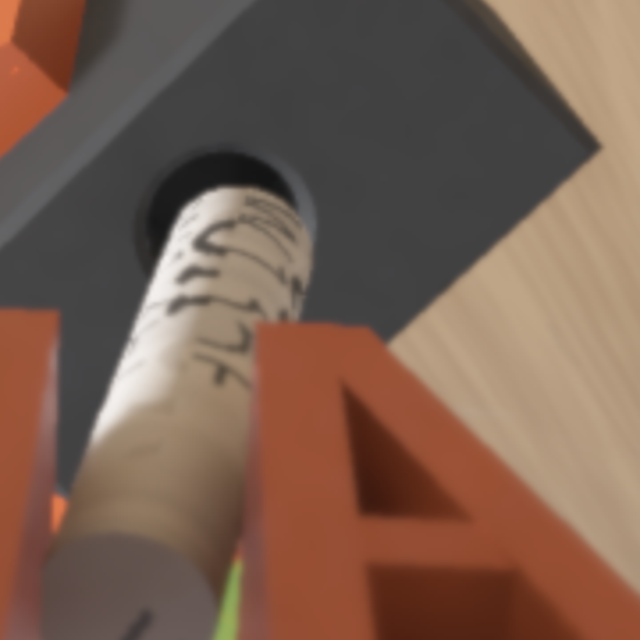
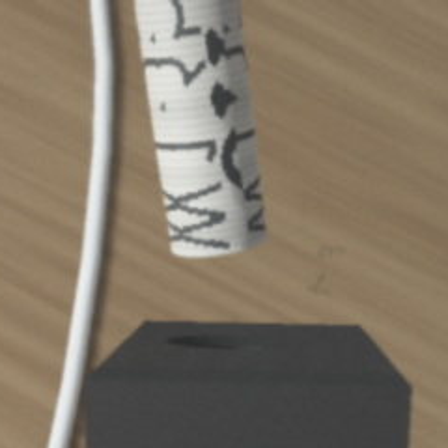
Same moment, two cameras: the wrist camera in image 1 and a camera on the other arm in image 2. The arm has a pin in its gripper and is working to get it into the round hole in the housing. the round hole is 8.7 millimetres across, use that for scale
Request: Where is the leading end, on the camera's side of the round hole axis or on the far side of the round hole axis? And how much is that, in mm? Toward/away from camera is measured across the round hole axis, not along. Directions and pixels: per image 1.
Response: Camera's side, 1.4 mm
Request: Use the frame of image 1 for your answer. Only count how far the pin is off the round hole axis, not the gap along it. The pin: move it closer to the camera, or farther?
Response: Farther
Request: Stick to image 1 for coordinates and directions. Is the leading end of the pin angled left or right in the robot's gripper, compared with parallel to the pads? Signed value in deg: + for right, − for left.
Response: 8
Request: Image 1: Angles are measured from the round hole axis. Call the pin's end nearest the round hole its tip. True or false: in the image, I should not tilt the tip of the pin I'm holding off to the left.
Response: False
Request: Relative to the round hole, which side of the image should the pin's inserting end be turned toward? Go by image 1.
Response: Left
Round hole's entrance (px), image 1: (224, 230)
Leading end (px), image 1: (241, 254)
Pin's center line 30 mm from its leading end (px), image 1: (149, 537)
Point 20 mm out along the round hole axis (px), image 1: (271, 375)
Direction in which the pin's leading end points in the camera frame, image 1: [0.15, -0.46, 0.88]
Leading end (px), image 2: (219, 243)
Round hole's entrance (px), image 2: (230, 341)
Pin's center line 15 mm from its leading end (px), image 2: (191, 37)
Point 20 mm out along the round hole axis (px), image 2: (235, 70)
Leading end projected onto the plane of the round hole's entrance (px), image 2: (218, 340)
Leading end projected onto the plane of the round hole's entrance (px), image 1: (225, 205)
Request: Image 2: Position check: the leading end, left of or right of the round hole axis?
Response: Left
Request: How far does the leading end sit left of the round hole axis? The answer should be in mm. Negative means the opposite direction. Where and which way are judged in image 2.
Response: 1.0
